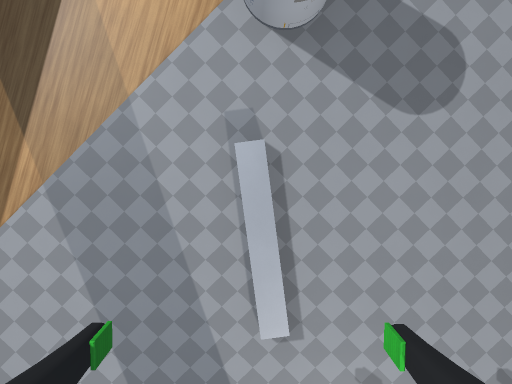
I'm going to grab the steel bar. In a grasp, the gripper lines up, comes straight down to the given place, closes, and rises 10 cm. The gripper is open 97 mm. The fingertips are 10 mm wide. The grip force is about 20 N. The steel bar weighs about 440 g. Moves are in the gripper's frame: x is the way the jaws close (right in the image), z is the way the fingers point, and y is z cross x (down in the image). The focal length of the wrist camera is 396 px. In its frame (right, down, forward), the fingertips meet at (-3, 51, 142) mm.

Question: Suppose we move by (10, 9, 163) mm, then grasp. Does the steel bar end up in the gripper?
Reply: Yes.

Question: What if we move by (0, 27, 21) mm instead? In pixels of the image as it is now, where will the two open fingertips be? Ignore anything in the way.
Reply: (131, 374) and (364, 375)

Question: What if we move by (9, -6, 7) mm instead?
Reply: (143, 309) and (401, 310)

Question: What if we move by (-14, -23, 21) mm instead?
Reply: (94, 255) and (333, 257)
